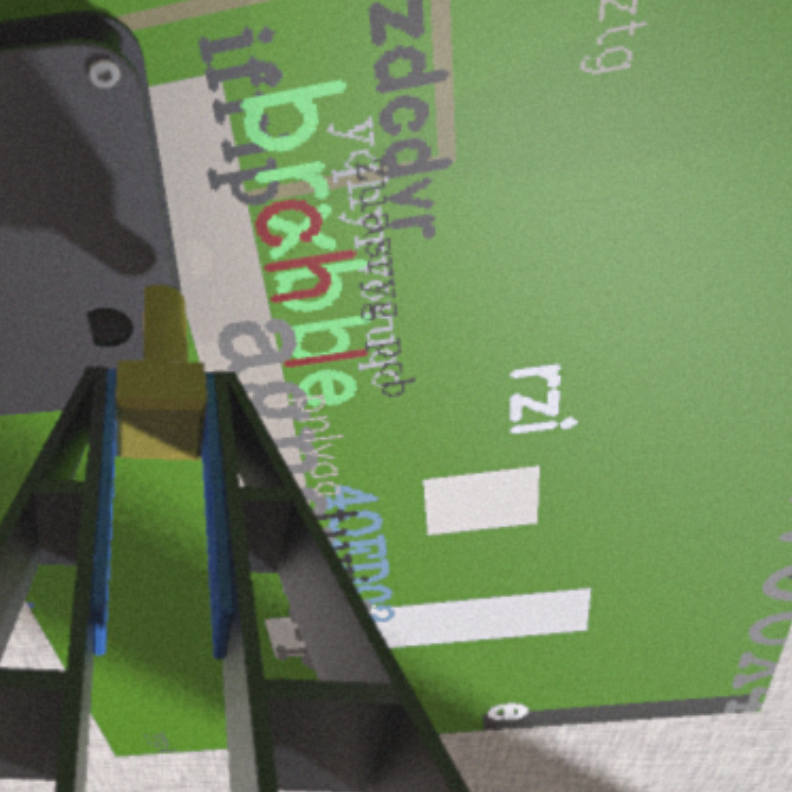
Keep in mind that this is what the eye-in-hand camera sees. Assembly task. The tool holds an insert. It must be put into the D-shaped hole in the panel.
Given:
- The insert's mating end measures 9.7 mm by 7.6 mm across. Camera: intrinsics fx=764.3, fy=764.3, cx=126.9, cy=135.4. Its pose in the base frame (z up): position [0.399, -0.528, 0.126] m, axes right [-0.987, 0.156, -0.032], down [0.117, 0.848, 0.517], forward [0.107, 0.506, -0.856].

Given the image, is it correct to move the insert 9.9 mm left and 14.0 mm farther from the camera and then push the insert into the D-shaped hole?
No. Turn the insert 10° counterclockwise, as seen from its rear end. Then make that move, and push it straight in.

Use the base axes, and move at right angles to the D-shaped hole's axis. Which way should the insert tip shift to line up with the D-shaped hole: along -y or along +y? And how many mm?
12.0 mm +y

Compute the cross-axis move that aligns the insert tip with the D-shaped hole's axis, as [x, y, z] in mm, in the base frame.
[12.3, 12.0, 0.0]

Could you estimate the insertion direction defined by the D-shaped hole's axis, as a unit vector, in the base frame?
[0.00, 0.00, -1.00]
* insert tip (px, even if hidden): [159, 301]
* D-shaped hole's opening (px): [106, 327]
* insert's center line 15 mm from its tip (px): [159, 365]
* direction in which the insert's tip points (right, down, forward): [0.03, -0.52, 0.86]
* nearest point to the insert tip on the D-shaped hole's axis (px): [104, 353]
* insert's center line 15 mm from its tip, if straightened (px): [159, 365]
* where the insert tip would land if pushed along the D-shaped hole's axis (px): [159, 276]
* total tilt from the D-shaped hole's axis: 0°
